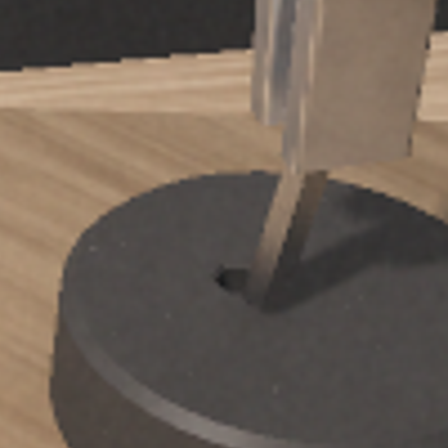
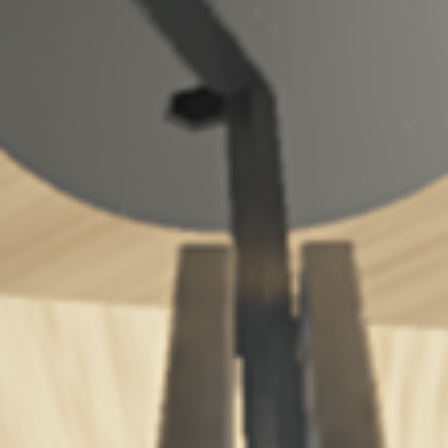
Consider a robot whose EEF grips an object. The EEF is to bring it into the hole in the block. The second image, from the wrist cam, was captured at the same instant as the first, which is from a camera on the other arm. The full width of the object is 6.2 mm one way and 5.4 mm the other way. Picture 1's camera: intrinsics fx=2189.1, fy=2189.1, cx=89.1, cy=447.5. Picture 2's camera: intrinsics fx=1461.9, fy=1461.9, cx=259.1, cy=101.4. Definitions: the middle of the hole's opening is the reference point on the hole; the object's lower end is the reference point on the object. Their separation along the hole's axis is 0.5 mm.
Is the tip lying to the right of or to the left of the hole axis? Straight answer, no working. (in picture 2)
right

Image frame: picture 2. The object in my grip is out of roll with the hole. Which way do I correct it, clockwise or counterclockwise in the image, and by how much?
Clockwise, by 11.0°.

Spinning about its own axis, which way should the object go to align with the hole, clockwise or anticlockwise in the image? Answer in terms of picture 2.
It should go clockwise.

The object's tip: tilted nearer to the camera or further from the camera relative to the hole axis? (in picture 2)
further

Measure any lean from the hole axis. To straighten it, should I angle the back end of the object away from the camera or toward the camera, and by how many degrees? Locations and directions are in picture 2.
Away from the camera, 6.9 degrees

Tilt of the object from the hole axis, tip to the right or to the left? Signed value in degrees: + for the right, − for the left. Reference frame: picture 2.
-1.2

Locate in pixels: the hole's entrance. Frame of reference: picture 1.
[240, 277]

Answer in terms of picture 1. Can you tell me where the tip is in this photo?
[263, 299]

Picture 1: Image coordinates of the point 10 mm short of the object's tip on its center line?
[284, 235]

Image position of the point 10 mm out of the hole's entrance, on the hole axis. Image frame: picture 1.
[251, 213]

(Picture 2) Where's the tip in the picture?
[250, 105]

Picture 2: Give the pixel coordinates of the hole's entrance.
[196, 109]

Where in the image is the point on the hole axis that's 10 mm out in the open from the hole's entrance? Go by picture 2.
[197, 184]

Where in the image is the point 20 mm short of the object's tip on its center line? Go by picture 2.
[260, 247]

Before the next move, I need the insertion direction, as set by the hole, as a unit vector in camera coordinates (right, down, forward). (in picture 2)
[-0.03, -0.75, 0.66]

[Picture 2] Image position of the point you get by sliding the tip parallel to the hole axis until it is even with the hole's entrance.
[250, 101]

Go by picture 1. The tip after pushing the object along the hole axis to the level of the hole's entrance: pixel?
[262, 302]

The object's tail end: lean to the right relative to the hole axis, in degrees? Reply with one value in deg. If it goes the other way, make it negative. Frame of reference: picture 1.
6.7

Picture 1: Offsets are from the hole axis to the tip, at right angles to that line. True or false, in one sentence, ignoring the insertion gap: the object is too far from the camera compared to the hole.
False, it is not too far from the camera.

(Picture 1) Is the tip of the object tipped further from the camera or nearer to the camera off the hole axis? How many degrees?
1.9 degrees nearer
